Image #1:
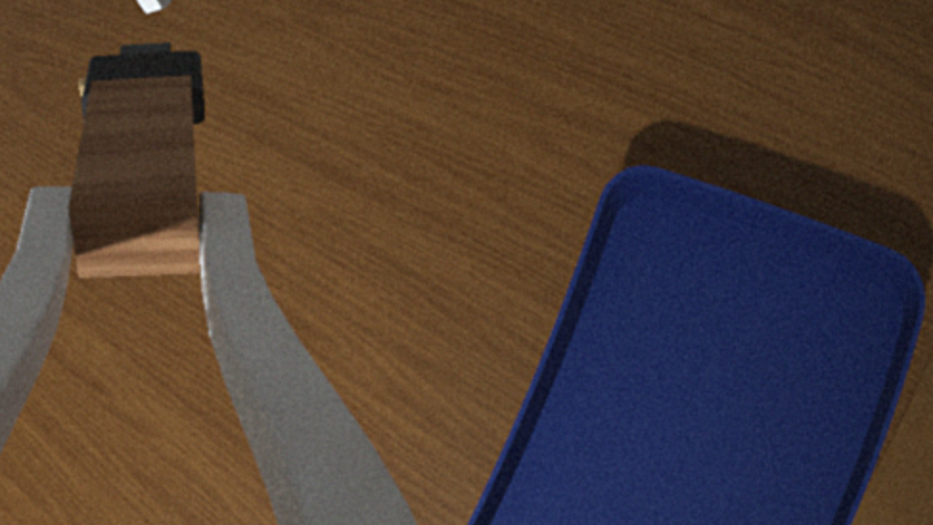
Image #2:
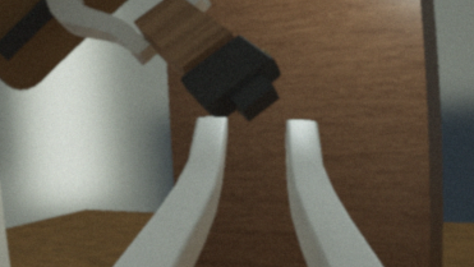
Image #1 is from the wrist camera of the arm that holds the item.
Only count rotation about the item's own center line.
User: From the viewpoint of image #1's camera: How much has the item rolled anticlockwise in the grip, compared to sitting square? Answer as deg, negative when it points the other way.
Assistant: 6.1

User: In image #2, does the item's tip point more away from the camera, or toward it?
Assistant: Toward
